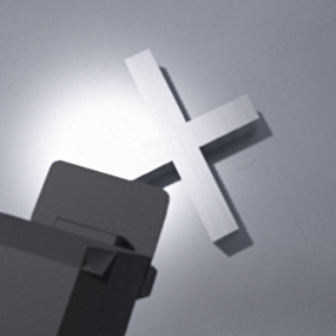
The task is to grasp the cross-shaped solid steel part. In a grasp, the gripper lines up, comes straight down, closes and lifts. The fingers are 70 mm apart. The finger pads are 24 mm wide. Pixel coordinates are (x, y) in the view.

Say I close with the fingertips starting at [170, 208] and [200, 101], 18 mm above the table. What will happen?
It's held firmly, and lifts cleanly.
